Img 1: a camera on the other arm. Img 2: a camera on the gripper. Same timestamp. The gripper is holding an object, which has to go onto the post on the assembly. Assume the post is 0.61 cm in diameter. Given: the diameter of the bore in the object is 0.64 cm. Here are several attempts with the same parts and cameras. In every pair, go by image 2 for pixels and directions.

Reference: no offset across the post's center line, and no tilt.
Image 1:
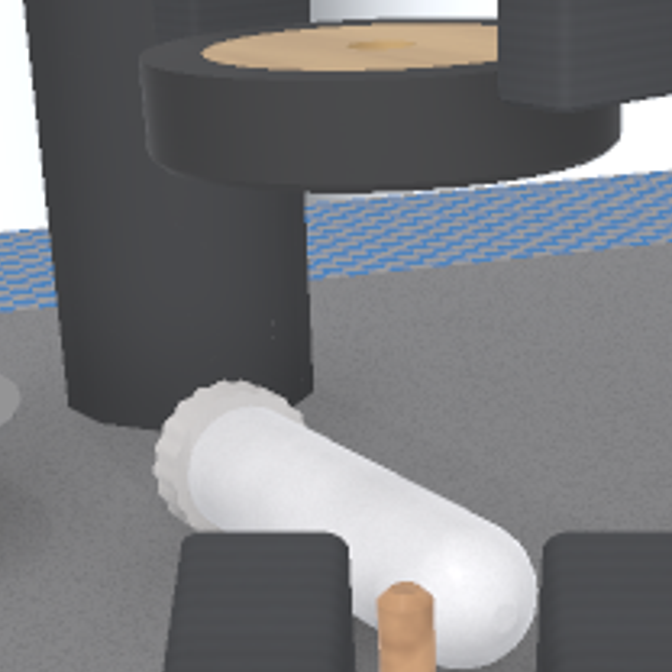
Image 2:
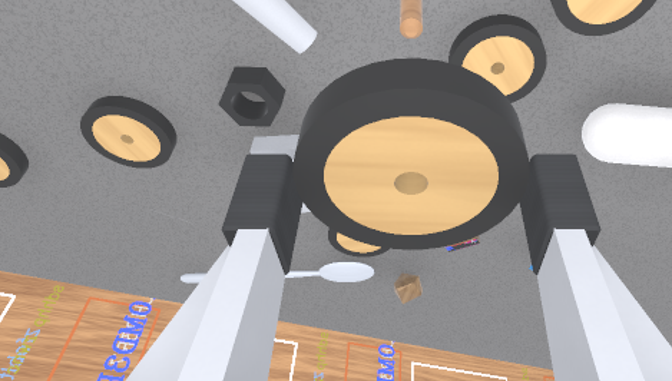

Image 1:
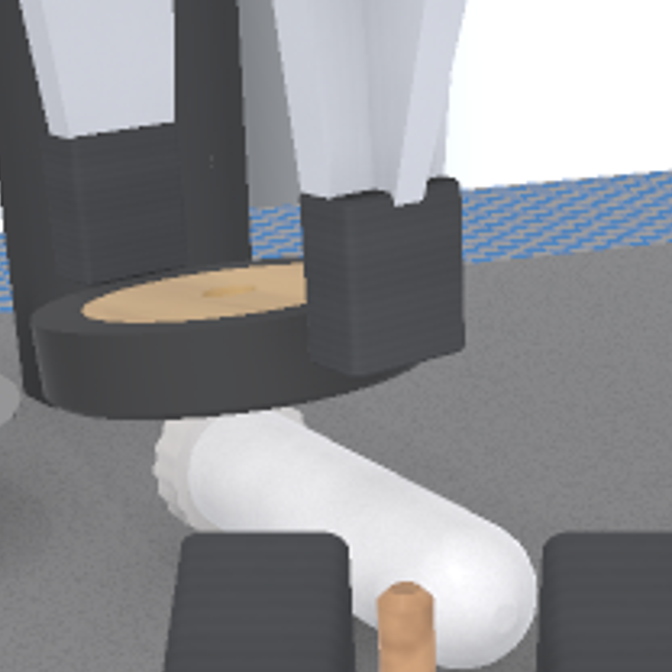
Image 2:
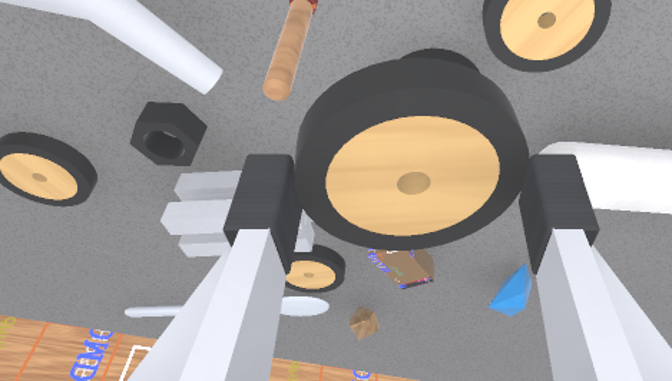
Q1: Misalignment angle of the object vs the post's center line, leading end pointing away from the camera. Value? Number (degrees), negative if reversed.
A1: 1.6

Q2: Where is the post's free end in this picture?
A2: (275, 93)

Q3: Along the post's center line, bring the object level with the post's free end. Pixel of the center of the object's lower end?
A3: (409, 98)

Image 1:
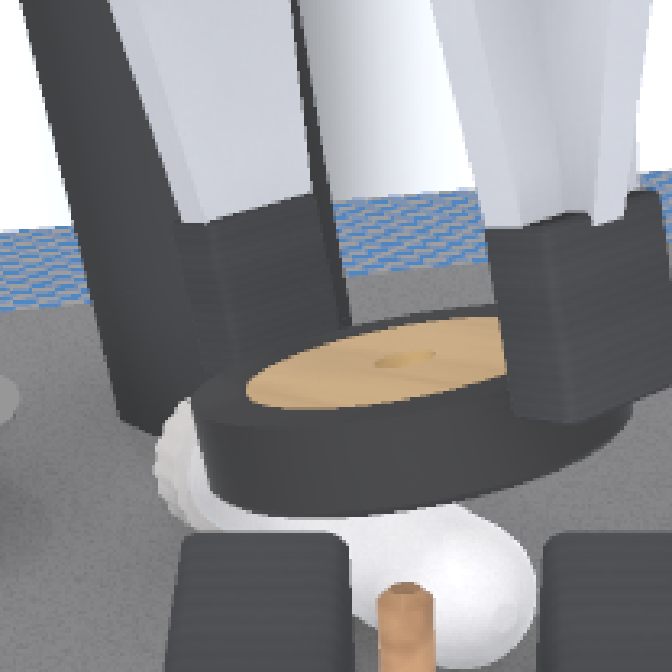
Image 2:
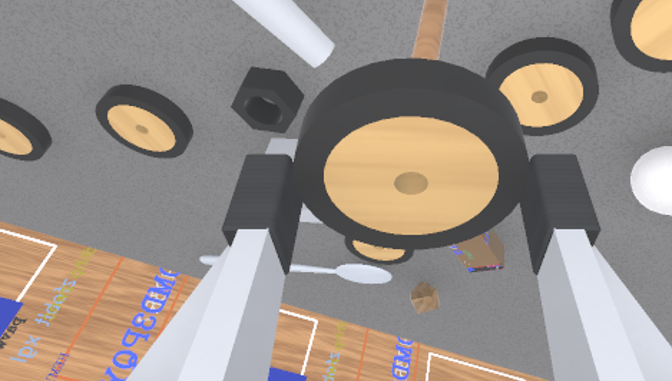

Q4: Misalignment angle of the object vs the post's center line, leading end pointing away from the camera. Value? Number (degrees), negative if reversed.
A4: 5.1

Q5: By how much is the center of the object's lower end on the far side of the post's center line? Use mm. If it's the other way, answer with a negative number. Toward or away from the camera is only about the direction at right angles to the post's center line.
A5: 3.1

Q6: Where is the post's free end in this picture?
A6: (419, 89)

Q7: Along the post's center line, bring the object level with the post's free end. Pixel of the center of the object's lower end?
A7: (420, 100)
